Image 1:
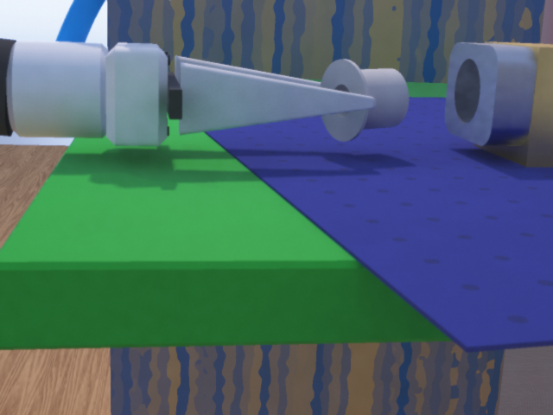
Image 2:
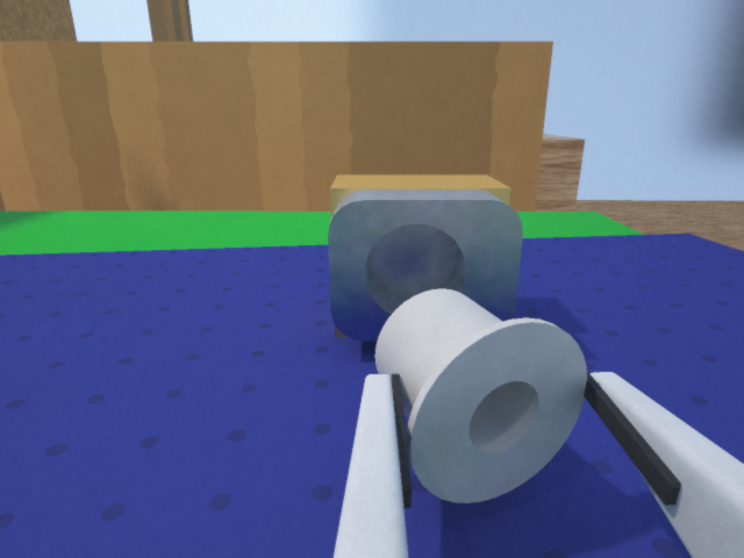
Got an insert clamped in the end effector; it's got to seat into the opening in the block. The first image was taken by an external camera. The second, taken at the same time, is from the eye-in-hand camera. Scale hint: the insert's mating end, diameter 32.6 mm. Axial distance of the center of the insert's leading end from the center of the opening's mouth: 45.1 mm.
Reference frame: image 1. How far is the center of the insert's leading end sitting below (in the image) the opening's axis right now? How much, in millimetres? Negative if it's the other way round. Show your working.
Leading end at [390, 98], opening at [466, 91]
Gap along the axis ≈ 45.1 mm
Pushed straight in, it lands at [466, 99]
Its miss has a component of 8.7 px down in the image
Scale that way ≈ 1.78 px/mm
Offset = 8.7 / 1.78 = 4.9 mm
So: +4.9
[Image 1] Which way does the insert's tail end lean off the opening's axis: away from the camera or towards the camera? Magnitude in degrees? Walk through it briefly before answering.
If it were straight, the insert would be seen about 73° from end-on
It's seen about 52° from end-on
Its tail end leans 73 - 52 = 21° towards the camera, so its leading end points away from the camera
So: towards, 21°
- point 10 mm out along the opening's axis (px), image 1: [450, 90]
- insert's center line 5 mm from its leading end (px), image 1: [383, 98]
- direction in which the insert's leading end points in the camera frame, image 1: [0.86, -0.11, 0.49]
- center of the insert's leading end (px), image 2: [430, 344]
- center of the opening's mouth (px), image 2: [415, 273]
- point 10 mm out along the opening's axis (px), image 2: [417, 283]
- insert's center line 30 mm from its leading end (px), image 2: [496, 409]
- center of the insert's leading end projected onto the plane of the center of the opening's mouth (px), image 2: [415, 286]
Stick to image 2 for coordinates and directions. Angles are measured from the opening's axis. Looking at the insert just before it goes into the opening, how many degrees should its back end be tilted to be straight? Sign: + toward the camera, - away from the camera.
+7°
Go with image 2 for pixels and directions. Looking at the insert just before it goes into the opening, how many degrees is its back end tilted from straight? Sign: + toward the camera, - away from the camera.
-7°
